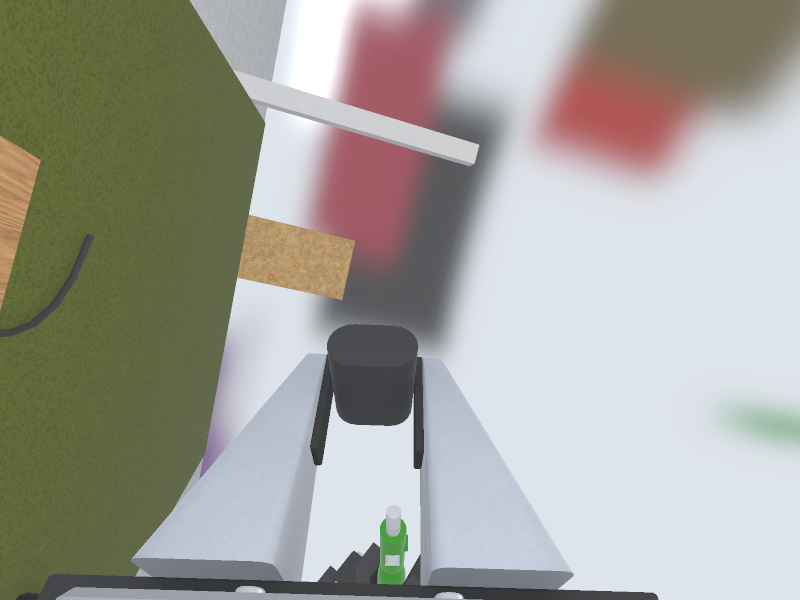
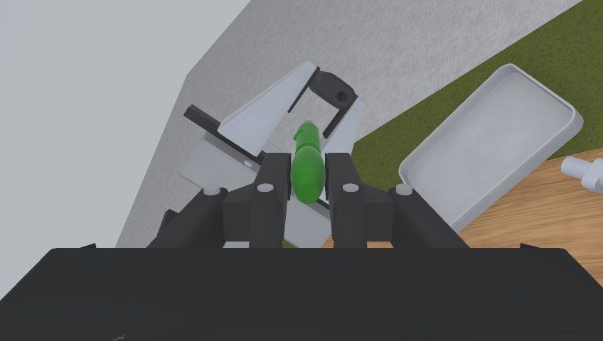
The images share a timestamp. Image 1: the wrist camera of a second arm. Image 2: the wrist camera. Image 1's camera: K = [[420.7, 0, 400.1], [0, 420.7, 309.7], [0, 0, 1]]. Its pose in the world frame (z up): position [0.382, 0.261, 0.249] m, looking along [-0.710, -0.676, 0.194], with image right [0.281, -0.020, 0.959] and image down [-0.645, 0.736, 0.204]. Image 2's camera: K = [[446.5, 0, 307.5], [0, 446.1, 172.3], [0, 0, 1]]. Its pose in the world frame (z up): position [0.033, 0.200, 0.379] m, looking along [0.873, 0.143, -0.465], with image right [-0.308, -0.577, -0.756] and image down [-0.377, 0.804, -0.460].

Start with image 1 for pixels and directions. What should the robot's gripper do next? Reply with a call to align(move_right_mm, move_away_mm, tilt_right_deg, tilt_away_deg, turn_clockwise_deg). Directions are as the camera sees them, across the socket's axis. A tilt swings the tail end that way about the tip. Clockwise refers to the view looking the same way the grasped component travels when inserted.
align(-11.1, 22.4, 0, 10, 0)
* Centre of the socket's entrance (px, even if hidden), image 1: (360, 408)
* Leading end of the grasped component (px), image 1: (393, 511)
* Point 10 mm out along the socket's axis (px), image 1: (361, 422)
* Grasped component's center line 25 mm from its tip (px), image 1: (392, 543)
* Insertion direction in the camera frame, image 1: [0.03, -0.68, -0.74]
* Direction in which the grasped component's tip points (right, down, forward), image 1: [0.03, -0.79, -0.61]
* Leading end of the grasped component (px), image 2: (308, 125)
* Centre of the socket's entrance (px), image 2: (342, 96)
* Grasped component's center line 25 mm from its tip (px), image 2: (308, 141)
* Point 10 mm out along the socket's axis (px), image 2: (345, 98)
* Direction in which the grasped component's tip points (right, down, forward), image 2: [0.00, -0.38, 0.92]
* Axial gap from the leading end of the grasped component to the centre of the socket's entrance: 34 mm
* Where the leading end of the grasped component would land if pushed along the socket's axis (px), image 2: (301, 115)
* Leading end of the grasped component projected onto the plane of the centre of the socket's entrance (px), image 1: (396, 474)
